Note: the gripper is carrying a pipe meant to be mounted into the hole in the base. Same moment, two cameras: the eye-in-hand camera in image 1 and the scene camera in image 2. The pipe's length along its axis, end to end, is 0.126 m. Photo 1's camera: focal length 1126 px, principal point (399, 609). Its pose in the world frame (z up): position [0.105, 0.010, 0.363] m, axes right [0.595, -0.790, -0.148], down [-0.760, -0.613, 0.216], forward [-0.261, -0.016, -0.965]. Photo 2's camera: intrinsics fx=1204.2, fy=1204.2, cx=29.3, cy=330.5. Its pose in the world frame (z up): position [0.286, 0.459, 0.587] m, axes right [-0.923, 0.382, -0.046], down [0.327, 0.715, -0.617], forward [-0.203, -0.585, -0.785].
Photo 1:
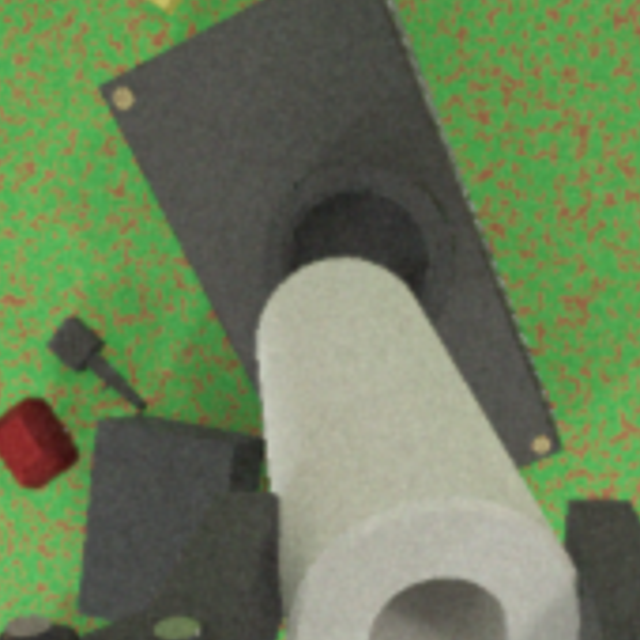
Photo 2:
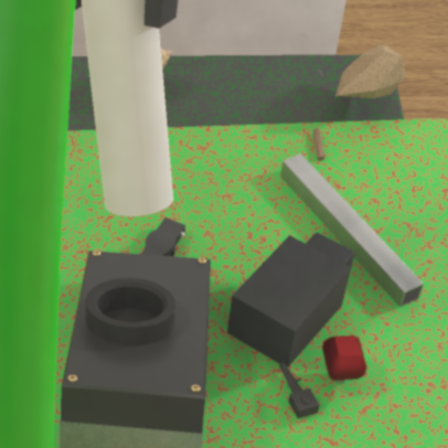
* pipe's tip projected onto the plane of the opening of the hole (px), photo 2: (133, 298)
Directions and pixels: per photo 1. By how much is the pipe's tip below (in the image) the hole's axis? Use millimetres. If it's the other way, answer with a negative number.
4
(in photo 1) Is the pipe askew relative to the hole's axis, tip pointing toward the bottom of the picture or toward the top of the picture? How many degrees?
up, 0.7 degrees
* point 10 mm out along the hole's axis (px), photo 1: (356, 274)
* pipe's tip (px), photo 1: (342, 345)
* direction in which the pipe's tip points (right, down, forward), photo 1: [-0.14, -0.48, 0.86]
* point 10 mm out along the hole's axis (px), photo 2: (131, 286)
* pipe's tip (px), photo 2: (138, 201)
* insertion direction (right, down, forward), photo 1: [0.03, -0.48, 0.88]
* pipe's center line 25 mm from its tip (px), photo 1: (354, 381)
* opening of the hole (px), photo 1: (358, 266)
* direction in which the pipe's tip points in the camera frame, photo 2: [0.13, 0.87, 0.48]
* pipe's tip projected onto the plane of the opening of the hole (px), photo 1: (359, 281)
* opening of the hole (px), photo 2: (130, 301)
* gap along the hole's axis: 62 mm
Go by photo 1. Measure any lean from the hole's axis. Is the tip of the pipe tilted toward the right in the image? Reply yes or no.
no
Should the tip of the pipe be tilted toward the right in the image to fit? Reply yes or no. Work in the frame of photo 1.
yes
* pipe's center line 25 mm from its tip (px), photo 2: (134, 158)
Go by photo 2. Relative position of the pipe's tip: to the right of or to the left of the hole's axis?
right
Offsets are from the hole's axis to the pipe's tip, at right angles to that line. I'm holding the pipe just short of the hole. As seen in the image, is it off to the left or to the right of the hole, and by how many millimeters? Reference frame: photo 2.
To the right, 2 mm
